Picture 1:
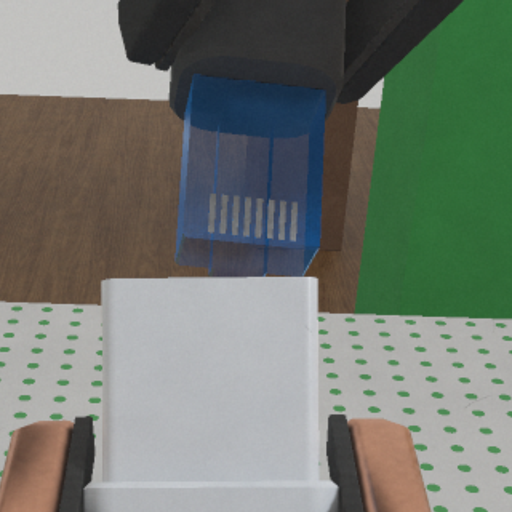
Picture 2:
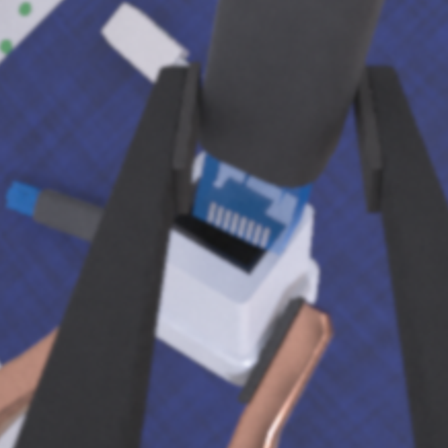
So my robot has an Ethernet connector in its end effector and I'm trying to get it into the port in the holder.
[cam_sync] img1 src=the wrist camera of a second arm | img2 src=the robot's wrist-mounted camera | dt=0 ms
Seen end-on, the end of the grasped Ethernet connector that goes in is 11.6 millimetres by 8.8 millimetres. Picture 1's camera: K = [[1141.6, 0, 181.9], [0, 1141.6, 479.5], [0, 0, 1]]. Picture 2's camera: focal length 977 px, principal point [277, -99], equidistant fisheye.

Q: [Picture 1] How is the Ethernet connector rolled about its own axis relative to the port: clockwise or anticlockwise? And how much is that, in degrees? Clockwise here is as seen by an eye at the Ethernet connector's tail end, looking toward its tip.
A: anticlockwise, 7°
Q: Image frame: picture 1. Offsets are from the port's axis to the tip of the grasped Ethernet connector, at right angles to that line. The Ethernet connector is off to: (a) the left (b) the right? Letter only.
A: b
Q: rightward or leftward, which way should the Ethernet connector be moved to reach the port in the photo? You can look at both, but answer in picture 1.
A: leftward
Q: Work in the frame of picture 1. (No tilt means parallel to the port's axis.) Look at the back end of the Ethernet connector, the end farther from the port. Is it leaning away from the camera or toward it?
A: Away
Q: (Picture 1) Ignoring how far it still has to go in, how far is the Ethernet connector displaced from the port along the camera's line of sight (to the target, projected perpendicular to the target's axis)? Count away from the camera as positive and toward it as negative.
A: +0.9 mm
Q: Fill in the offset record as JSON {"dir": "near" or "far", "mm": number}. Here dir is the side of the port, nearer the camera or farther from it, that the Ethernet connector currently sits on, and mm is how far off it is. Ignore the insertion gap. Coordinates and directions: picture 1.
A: {"dir": "far", "mm": 0.9}
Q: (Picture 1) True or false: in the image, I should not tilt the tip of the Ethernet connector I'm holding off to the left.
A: True
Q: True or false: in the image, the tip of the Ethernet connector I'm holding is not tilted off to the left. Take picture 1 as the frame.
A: False
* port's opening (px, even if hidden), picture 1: [209, 296]
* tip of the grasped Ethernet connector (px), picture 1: [245, 257]
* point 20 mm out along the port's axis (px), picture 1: [208, 64]
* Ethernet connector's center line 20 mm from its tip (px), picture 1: [256, 49]
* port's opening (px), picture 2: [223, 224]
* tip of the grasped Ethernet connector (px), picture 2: [247, 217]
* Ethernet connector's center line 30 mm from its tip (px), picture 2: [292, 36]
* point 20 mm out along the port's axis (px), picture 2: [218, 132]
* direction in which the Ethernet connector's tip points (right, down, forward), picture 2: [-0.17, 0.82, 0.54]
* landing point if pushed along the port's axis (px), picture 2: [247, 231]
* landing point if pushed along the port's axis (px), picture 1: [245, 297]
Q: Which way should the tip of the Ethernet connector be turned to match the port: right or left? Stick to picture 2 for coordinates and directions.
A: Right
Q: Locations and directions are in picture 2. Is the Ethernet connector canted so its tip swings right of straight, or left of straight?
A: Left
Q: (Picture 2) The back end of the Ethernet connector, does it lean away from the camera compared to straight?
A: Yes
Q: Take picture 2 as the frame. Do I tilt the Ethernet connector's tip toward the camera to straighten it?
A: No.
